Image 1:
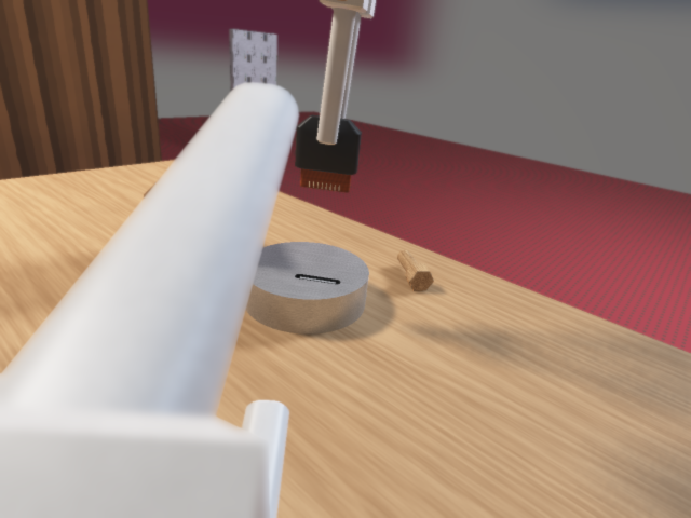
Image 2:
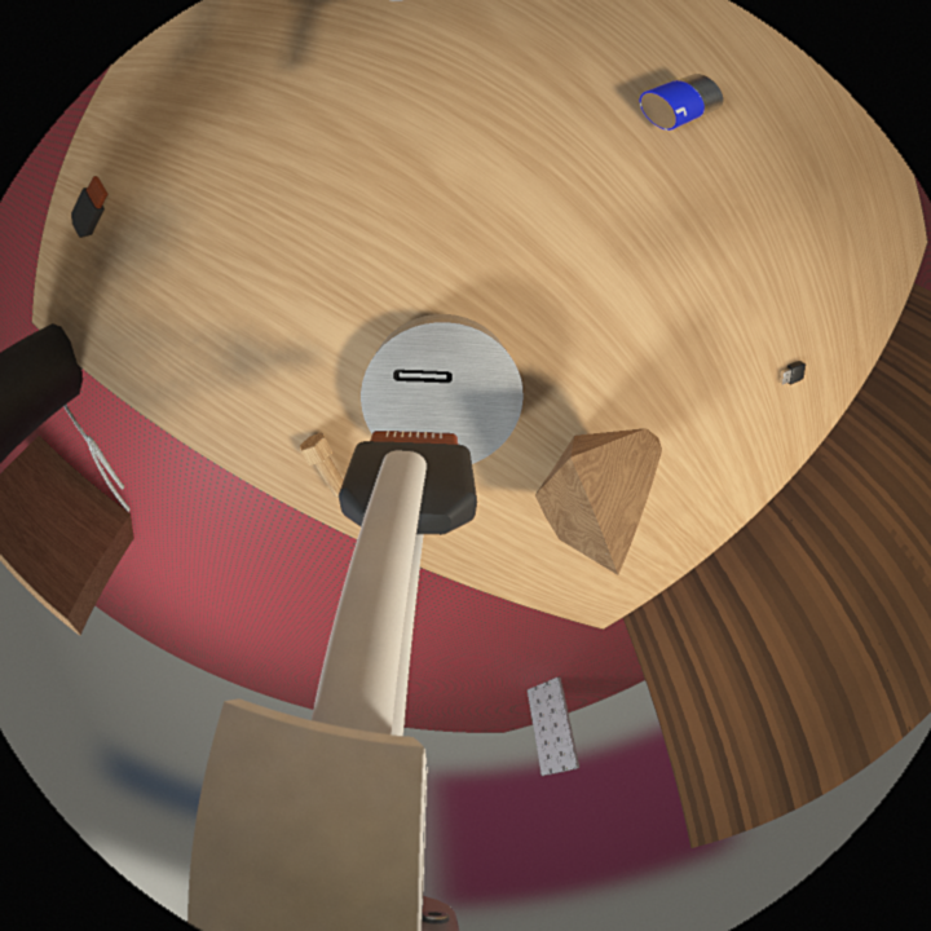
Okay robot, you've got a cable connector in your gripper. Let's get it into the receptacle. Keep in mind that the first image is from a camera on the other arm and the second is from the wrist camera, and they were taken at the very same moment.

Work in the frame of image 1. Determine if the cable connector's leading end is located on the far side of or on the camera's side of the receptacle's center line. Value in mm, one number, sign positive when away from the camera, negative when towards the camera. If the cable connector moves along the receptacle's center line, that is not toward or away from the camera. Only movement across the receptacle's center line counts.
0

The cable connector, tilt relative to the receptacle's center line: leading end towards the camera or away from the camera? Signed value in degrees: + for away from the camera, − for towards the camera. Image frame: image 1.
0
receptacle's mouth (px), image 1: x=317, y=279
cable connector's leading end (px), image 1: x=324, y=188
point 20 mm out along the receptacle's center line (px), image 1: x=319, y=250
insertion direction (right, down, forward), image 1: [-0.09, 0.90, 0.43]
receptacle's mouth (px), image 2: x=422, y=376
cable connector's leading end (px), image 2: x=414, y=438
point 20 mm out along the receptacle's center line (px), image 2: x=420, y=392
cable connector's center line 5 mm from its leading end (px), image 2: x=413, y=446
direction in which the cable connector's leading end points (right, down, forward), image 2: [-0.07, -0.58, 0.81]
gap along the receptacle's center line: 59 mm
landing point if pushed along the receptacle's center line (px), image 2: x=422, y=376
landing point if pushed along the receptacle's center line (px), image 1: x=318, y=279
